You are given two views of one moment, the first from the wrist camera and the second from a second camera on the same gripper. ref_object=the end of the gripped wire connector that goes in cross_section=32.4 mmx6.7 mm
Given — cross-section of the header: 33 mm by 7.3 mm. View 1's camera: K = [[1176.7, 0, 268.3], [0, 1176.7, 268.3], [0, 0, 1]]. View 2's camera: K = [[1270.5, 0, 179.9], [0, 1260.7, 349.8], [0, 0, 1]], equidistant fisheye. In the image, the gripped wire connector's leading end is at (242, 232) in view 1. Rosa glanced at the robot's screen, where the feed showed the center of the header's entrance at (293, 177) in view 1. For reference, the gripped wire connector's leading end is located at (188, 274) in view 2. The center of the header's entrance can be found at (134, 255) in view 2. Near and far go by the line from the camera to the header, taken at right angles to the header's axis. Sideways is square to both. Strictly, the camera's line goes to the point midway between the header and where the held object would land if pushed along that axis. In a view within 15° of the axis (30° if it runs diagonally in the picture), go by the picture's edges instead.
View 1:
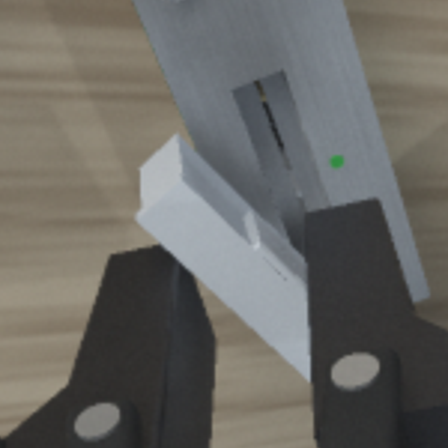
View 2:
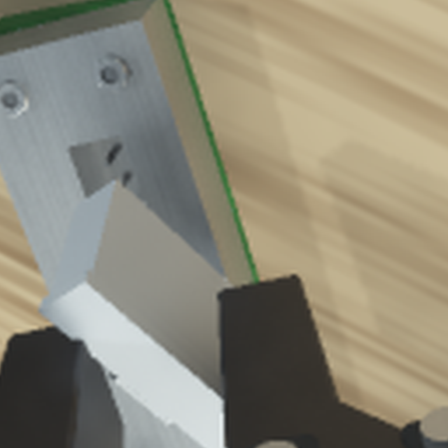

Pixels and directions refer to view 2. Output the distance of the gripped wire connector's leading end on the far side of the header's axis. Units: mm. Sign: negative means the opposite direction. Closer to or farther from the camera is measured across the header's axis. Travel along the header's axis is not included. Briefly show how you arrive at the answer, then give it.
View 2: leading end at (188, 274), header at (134, 255)
View 1: leading end at (242, 232), header at (293, 177)
Let g be the gap along the axis, d the offset away from view 2's camera, and s the offset to the right in view 2
s ≈ 7.1 mm
In view 2 it looks -0.8 mm out along the axis: 0.52 g + 0.85 d - 0.04 s = -0.8
In view 1 it looks 4.2 mm out along the axis: 0.57 g - 0.62 d - 0.54 s = 4.2
Solving: g = 8.1 mm, d = -5.5 mm
Answer: -5.5

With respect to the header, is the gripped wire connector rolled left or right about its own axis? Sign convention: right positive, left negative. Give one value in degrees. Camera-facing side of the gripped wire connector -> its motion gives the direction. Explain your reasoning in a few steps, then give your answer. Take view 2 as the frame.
Across its leading end, its midline runs from (96, 190) to (272, 350)
Matched to the header, that would run from (141, 172) to (229, 364)
So it's rolled about 22° left
Answer: -22

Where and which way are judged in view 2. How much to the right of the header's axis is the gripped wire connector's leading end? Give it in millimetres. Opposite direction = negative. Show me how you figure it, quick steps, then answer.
Leading end at (188, 274), header at (134, 255)
Gap along the axis ≈ 8.0 mm
Pushed straight in, it lands at (200, 244)
Its miss has a component of 55.4 px right
Scale that way ≈ 7.79 px/mm
Offset = 55.4 / 7.79 = 7.1 mm
Answer: 7.1

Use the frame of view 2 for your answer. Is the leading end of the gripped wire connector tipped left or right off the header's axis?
left

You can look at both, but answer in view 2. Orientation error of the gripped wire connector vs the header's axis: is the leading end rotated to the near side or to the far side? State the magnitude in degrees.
10° to the near side

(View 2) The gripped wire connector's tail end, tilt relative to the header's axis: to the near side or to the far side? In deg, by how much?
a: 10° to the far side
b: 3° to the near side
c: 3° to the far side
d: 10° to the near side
a

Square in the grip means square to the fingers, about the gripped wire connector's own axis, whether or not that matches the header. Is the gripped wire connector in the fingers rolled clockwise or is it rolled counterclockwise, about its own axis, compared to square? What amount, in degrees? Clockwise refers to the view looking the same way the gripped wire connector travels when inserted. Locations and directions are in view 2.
28° counterclockwise
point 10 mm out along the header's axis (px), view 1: (309, 217)
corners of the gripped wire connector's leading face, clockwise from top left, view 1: (139, 167), (176, 132), (339, 292), (303, 323)
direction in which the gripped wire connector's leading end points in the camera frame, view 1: [-0.12, -0.42, 0.90]
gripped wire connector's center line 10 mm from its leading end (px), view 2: (178, 330)
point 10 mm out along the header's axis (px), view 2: (116, 292)
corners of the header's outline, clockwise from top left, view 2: (67, 147), (120, 135), (198, 356), (147, 364)
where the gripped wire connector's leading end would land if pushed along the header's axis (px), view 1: (232, 199)
